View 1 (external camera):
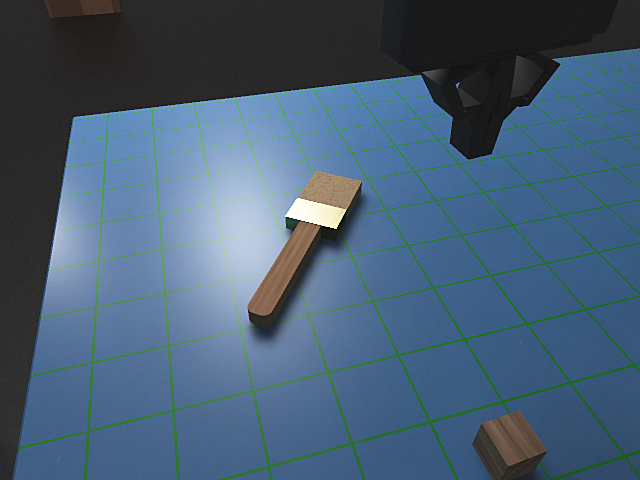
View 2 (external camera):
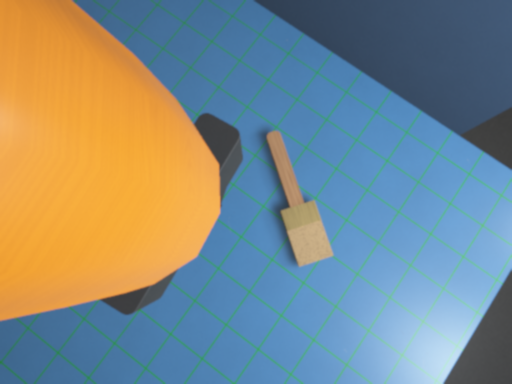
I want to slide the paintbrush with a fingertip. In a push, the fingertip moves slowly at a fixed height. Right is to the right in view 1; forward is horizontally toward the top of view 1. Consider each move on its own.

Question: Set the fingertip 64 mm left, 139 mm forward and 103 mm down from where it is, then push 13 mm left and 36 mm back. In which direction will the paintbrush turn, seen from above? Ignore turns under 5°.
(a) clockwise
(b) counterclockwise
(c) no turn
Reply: c

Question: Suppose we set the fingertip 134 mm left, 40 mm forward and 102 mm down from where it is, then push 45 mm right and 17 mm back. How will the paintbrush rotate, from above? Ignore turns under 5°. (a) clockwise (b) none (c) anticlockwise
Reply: c

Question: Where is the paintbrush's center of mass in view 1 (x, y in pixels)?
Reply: (311, 227)

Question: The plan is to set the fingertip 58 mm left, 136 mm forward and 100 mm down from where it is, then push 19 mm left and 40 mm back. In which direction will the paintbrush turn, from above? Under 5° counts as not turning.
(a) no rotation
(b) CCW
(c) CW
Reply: a

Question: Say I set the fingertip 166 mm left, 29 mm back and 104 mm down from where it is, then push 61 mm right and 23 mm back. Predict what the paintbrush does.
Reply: It slides, and turns counterclockwise by about 20° (seen from above).

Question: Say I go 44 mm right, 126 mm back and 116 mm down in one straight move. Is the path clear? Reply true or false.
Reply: false

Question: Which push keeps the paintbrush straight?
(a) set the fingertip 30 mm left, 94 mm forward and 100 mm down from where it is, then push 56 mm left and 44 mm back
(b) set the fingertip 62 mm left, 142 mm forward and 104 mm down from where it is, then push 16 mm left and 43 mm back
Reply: (b)

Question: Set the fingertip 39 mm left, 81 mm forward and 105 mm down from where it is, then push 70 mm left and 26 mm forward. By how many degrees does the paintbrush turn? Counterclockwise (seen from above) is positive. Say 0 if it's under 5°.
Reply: 36

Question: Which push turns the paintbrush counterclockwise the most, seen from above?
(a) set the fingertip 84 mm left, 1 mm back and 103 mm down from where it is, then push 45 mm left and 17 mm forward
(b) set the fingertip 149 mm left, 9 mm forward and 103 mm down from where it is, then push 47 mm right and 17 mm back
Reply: (b)

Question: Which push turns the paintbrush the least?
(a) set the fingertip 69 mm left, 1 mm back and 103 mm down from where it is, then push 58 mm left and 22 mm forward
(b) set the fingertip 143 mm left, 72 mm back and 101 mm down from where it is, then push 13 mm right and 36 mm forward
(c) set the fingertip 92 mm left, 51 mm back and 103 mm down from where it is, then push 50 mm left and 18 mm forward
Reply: (b)
